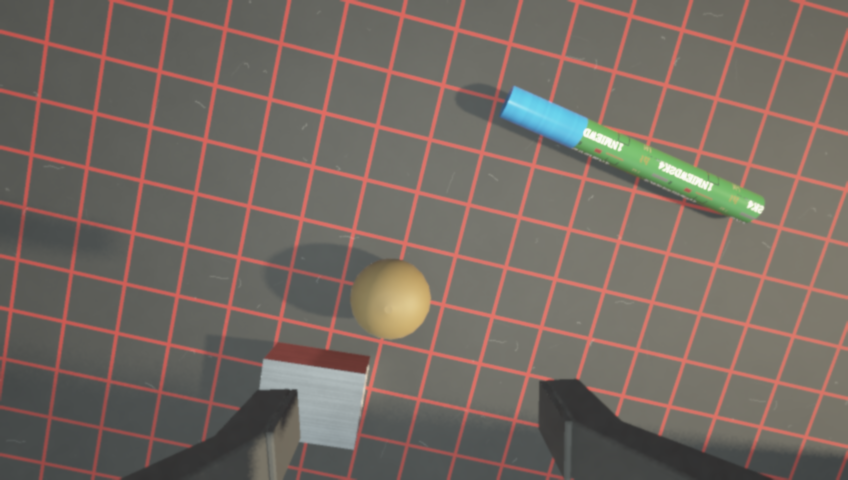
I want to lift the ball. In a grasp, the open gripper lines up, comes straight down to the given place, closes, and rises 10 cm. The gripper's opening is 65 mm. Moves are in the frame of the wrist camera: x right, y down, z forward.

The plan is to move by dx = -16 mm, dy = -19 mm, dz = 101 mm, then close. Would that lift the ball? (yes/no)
yes

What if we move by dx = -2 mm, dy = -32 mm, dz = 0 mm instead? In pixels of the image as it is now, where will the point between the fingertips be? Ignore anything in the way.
[413, 292]

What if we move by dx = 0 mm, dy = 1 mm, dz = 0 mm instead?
[419, 413]
